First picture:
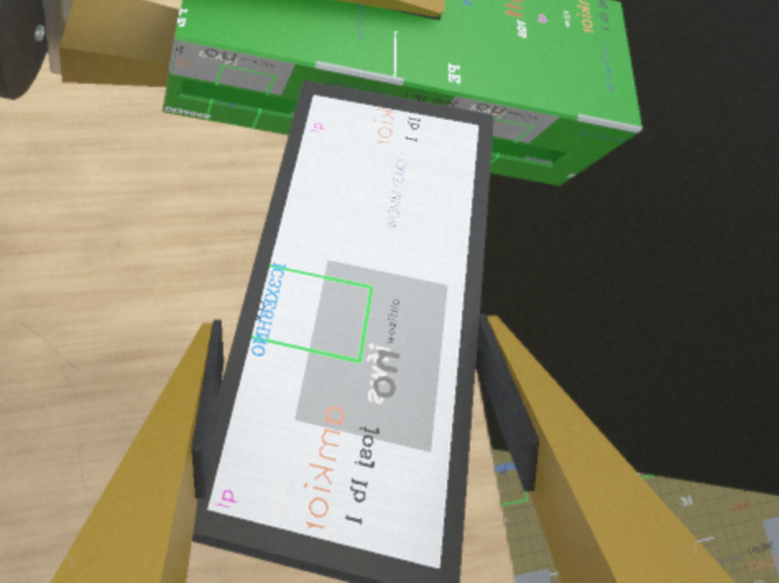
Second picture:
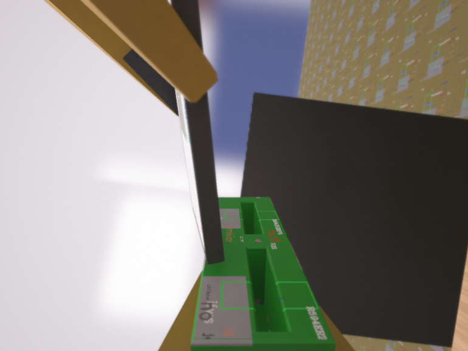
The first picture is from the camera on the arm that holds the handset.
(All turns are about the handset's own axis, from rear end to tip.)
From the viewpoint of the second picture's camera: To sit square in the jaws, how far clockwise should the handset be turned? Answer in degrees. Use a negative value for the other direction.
-1
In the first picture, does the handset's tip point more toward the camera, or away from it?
Away
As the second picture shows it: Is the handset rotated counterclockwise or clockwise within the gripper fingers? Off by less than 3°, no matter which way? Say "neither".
neither
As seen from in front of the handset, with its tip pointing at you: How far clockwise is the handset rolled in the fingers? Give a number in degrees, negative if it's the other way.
-1
